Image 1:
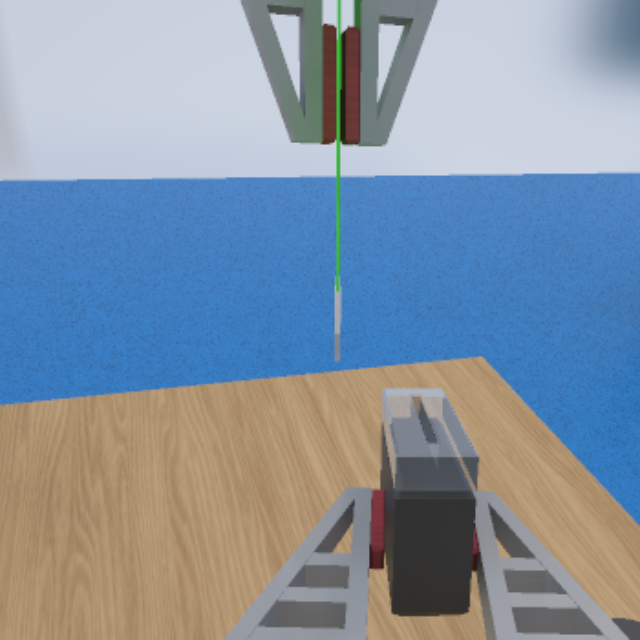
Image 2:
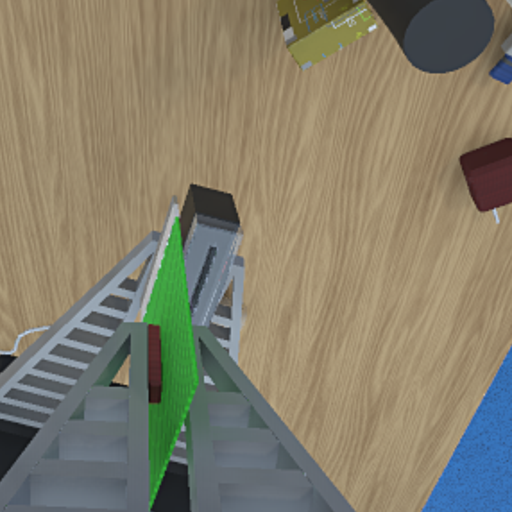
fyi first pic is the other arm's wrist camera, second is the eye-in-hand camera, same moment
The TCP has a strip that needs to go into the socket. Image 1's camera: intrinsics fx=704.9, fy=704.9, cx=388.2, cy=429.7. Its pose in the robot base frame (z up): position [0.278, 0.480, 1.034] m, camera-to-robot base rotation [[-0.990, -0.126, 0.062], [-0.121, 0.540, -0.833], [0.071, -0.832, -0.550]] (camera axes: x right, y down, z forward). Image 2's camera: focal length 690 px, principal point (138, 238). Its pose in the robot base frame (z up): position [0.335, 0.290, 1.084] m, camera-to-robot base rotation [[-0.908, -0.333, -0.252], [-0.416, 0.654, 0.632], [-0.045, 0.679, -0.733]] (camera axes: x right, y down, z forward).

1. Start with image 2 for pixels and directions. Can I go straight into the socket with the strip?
No. Move the strip 7.2 mm to the right and 16.8 mm away from the viewer. Then slide it straight in.
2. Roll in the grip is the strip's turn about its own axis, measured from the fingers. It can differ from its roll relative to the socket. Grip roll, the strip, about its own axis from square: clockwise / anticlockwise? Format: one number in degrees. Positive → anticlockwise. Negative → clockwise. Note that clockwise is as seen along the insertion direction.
-12
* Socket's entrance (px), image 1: (423, 415)
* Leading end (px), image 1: (337, 345)
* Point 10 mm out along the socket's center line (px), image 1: (425, 349)
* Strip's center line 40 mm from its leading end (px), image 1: (338, 72)
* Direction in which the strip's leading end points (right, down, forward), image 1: [-0.03, 0.95, 0.30]
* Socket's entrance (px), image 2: (196, 295)
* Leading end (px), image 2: (158, 249)
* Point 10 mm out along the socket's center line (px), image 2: (199, 320)
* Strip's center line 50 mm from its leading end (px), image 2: (166, 415)
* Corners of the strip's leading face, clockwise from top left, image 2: (172, 195), (176, 196), (144, 298), (140, 298)
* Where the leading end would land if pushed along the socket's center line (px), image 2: (157, 232)
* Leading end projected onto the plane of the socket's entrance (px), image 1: (337, 393)
